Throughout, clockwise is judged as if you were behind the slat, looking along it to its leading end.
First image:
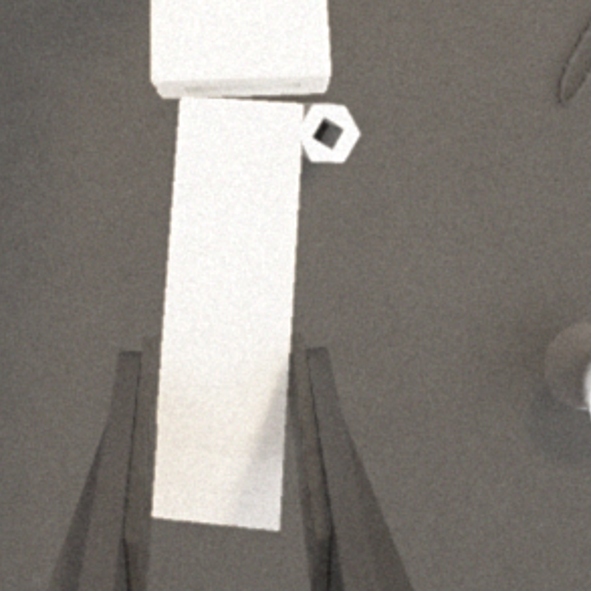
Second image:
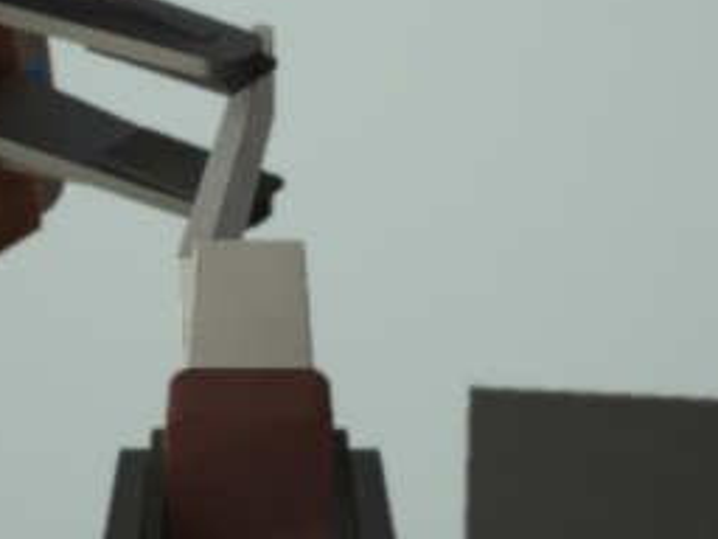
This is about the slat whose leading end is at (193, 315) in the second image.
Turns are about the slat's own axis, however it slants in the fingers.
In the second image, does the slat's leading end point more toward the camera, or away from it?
toward
